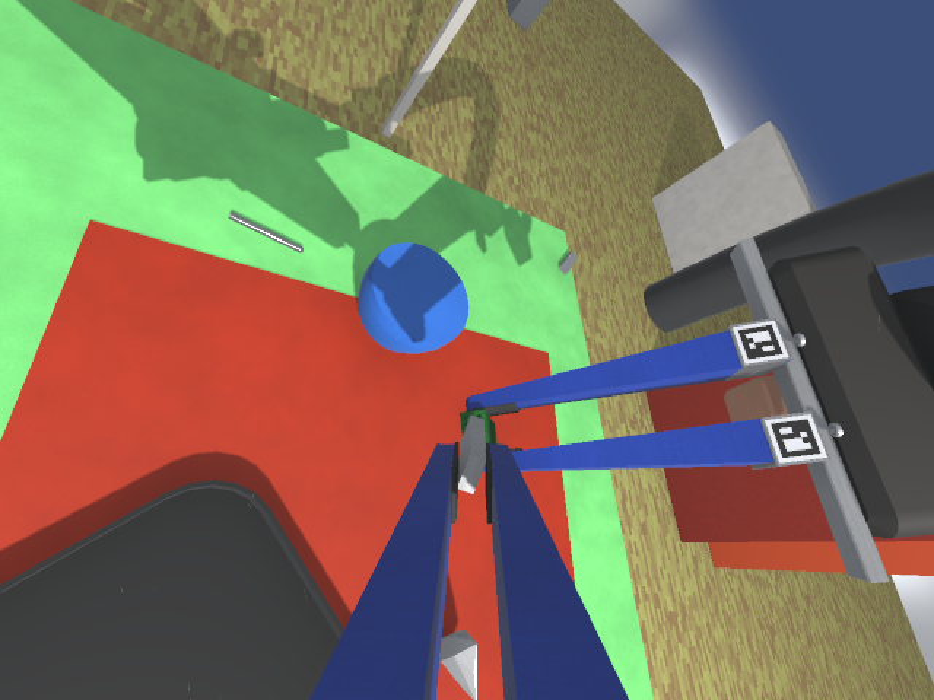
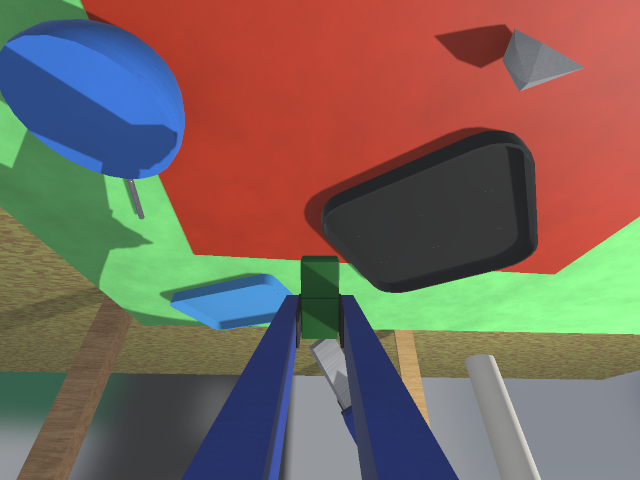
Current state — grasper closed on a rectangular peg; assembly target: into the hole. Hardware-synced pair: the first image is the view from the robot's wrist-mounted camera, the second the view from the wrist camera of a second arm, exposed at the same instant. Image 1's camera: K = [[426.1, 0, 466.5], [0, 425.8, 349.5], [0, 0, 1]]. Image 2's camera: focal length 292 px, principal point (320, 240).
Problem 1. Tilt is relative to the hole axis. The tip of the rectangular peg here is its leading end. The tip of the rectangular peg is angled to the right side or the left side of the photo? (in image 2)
It is angled to the left side.
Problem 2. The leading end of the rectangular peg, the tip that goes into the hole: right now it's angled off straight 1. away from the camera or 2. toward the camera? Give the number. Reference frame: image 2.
1
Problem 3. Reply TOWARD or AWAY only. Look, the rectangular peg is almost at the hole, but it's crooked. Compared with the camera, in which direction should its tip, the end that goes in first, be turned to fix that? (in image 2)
TOWARD
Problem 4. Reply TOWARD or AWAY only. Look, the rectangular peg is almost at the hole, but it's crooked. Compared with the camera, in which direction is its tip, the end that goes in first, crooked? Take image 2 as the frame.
AWAY
